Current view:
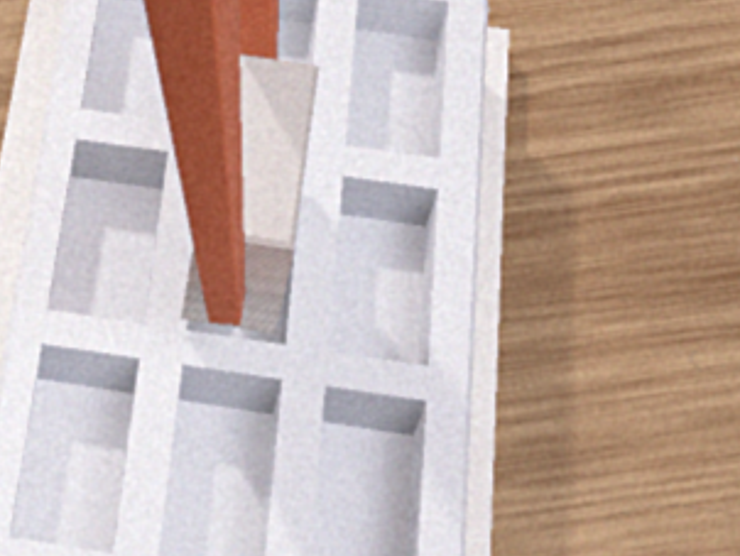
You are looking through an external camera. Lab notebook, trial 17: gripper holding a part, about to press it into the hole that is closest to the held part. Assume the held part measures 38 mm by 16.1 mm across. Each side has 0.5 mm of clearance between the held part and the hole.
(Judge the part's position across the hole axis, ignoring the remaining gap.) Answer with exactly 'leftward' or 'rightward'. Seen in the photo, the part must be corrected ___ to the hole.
rightward

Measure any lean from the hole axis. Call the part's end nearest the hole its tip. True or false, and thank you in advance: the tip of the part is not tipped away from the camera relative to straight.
False

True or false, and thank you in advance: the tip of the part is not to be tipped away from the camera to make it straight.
True

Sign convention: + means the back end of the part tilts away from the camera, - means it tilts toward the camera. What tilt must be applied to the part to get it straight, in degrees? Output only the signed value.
+4

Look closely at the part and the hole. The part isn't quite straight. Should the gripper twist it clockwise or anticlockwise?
anticlockwise
